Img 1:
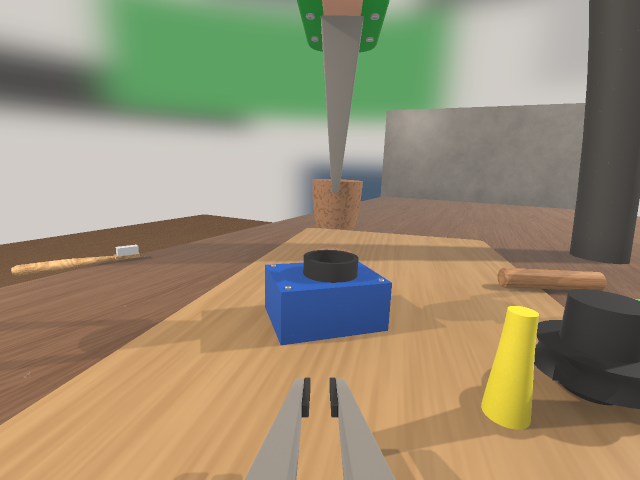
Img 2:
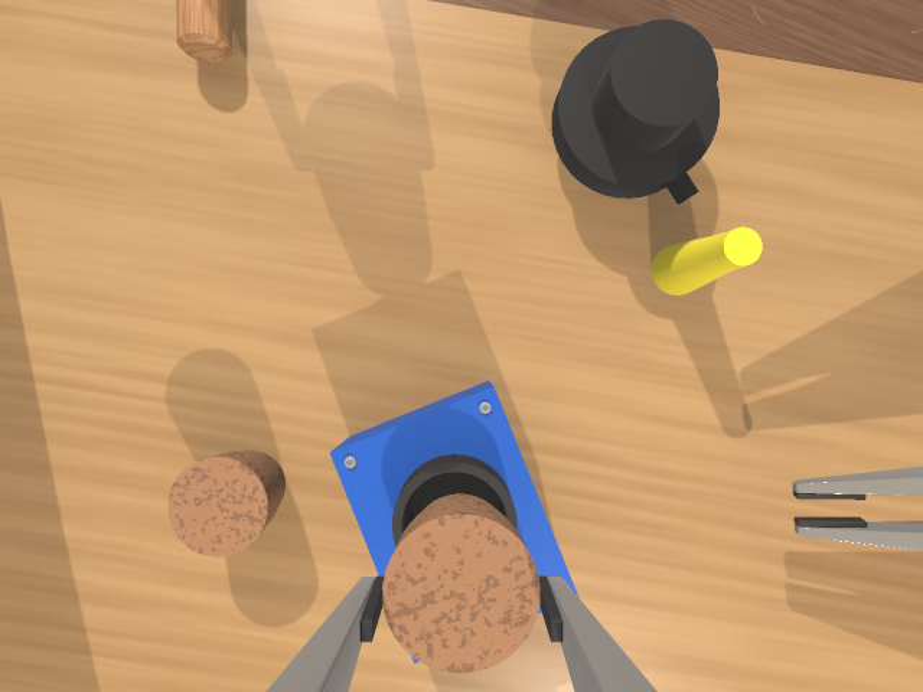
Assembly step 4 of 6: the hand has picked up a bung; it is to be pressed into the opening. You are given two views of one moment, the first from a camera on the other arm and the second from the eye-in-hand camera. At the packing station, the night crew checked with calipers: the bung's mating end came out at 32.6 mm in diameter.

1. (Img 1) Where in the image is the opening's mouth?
[331, 256]

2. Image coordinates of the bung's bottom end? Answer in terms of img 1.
[335, 225]

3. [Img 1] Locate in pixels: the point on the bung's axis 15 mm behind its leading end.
[336, 204]

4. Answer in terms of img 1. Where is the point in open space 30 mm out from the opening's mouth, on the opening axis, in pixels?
[332, 215]

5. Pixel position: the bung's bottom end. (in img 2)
[459, 543]

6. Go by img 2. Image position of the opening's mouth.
[454, 525]

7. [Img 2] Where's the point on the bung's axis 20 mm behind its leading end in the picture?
[460, 572]

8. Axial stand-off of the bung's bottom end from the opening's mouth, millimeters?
22.7 mm

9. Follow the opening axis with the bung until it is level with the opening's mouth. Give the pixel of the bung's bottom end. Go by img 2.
[459, 518]

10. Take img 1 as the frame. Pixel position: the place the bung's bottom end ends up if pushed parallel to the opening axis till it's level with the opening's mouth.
[333, 257]

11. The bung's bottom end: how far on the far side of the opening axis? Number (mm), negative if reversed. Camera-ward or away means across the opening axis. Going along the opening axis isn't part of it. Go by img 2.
-2.1

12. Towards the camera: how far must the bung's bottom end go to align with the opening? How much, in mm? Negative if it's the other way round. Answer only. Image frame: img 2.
-2.1

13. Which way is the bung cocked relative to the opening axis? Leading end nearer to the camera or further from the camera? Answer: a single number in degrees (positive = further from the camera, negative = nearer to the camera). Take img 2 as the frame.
0
